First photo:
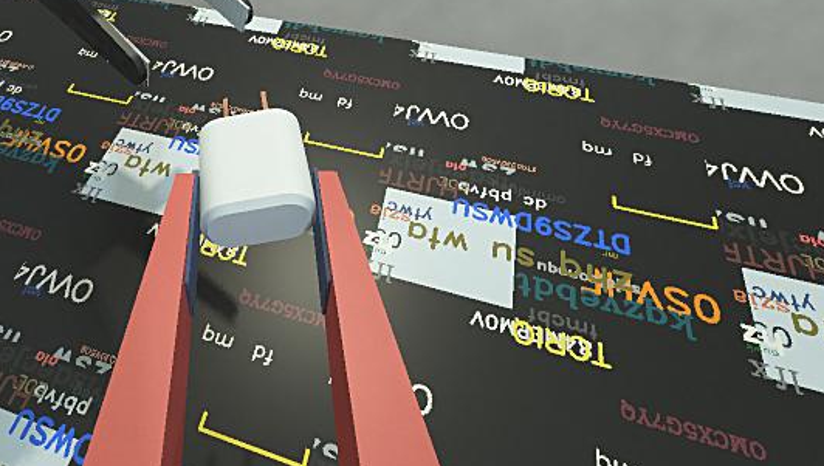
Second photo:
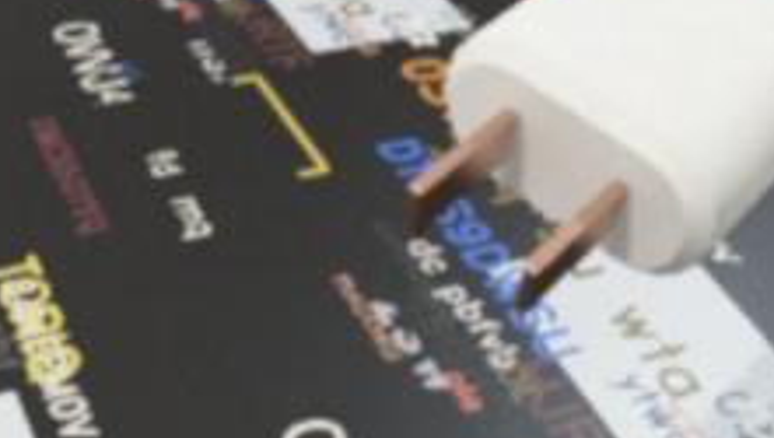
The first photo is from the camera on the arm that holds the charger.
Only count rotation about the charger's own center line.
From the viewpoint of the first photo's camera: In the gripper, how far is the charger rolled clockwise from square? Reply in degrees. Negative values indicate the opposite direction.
-9
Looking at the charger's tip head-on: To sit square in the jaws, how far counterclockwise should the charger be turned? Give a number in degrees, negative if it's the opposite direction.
9
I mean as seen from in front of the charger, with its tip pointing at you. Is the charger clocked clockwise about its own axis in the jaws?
yes
